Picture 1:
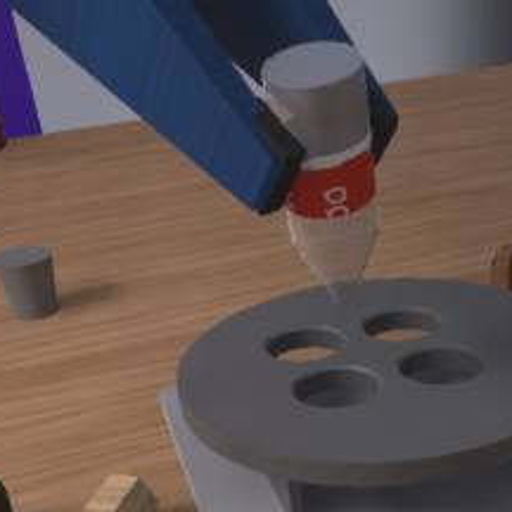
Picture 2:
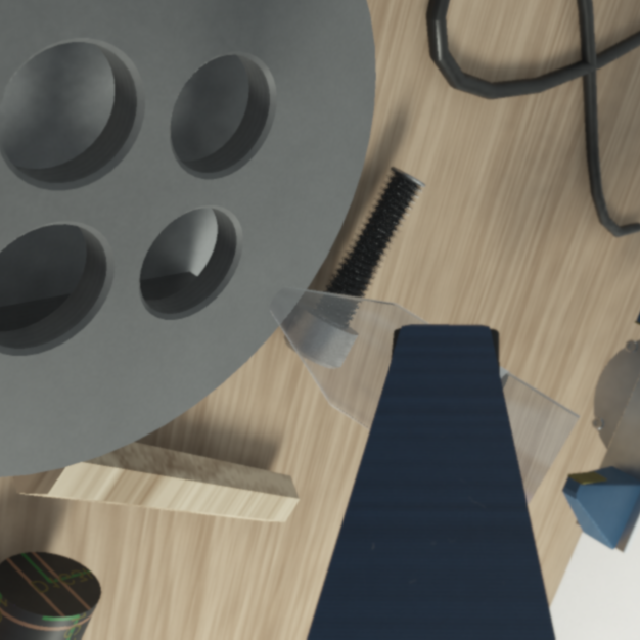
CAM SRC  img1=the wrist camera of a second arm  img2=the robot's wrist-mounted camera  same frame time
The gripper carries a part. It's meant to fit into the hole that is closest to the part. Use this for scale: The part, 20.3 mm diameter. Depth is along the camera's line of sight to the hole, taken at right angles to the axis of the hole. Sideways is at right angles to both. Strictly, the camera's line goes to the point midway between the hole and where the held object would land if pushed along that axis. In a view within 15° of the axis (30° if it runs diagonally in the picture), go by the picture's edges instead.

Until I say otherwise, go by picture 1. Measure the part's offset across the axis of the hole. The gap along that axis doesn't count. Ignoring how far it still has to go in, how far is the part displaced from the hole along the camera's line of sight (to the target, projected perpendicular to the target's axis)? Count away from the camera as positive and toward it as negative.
+2 mm
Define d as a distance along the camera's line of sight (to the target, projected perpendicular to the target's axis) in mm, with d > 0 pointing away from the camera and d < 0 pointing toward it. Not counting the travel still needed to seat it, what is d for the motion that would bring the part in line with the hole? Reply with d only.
-2
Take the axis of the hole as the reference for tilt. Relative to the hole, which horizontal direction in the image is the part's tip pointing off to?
Right
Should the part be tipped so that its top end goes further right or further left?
right
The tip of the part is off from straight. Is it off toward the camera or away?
away
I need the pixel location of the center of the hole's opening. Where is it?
(336, 385)
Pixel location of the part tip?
(344, 297)
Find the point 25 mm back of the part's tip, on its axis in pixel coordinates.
(331, 202)
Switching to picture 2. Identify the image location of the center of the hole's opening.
(193, 263)
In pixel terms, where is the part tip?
(279, 299)
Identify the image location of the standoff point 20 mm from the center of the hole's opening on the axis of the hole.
(268, 312)
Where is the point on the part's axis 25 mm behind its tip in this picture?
(398, 375)
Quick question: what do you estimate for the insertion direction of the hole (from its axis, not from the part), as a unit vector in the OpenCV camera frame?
[-0.80, -0.43, 0.43]
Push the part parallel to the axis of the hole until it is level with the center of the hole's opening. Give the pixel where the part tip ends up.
(194, 245)
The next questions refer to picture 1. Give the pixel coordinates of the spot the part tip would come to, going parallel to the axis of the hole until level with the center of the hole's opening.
(350, 381)
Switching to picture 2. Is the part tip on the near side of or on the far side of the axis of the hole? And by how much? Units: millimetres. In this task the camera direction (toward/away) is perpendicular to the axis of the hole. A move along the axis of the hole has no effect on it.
Near side, 3 mm
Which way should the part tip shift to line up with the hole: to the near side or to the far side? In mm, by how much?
Far side, 3 mm
